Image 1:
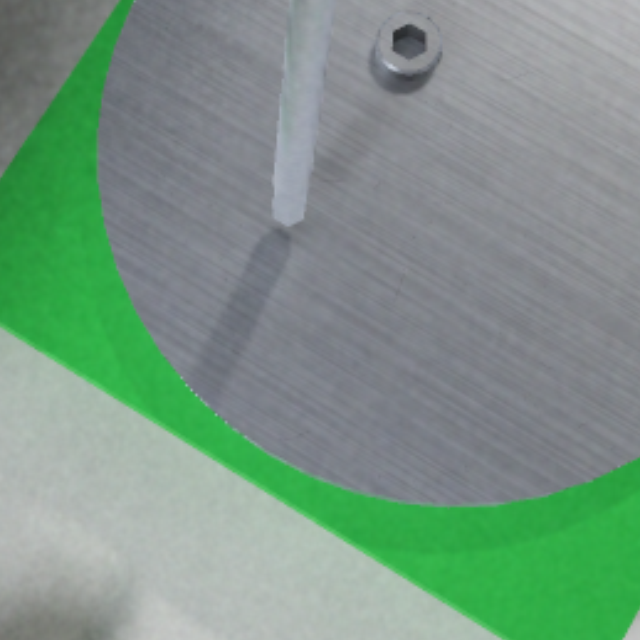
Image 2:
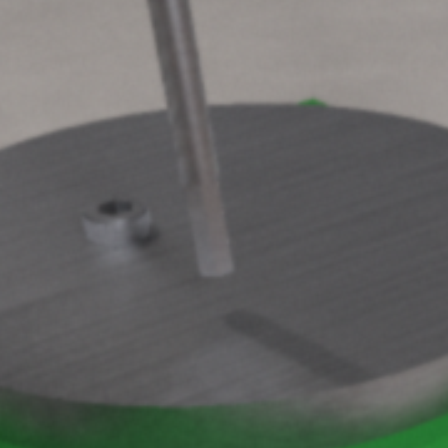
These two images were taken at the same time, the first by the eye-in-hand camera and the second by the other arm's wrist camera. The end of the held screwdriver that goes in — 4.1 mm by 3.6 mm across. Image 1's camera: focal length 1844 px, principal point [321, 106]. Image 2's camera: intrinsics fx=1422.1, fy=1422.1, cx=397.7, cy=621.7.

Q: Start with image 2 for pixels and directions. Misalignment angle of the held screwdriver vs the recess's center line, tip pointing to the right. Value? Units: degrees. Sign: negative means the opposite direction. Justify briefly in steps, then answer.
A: Tip at [216, 271]
20 mm back along its center line: [182, 81]
If it were straight, that would be at [197, 87]
The difference has a component of 12.8 px to the left
At about 9.91 px/mm, that's 12.8 / 9.91 = 1.3 mm
Its upper end leans asin(1.3 / 20) = 4° that way, so its tip points to the right
=> 4
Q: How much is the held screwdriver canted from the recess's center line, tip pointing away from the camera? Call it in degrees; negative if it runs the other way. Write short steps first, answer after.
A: If it were straight, the held screwdriver would be seen about 65° from end-on
It's seen about 72° from end-on
Its upper end leans 72 - 65 = 7° further from the camera, so its tip points nearer to the camera
=> -7
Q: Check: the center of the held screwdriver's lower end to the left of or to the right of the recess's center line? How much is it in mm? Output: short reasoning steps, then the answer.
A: Tip at [216, 271], recess at [114, 207]
Gap along the axis ≈ 1.4 mm
Pushed straight in, it lands at [218, 283]
Its miss has a component of 92.4 px to the right
Scale that way ≈ 8.69 px/mm
Offset = 92.4 / 8.69 = 10.6 mm
=> right, 10.6 mm
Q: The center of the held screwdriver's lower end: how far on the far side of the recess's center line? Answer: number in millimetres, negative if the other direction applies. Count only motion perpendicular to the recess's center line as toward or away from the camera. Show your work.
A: Image 2: tip at [216, 271], recess at [114, 207]
Image 1: tip at [288, 210], recess at [409, 41]
Let g be the gap along the axis, d the offset away from image 2's camera, and s the offset to the right in image 2
s ≈ 10.6 mm
In image 2 it looks -7.7 mm out along the axis: 0.92 g + 0.39 d - 0.01 s = -7.7
In image 1 it looks -12.1 mm across the axis (right is positive): 0.8 d + 0.6 s = -12.1
Solving: g = 1.5 mm, d = -23.1 mm
=> -23.1
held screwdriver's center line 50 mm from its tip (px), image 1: [308, 34]
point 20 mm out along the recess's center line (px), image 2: [89, 38]
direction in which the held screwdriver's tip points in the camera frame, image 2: [0.10, 0.83, 0.55]
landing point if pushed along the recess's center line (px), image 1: [288, 213]
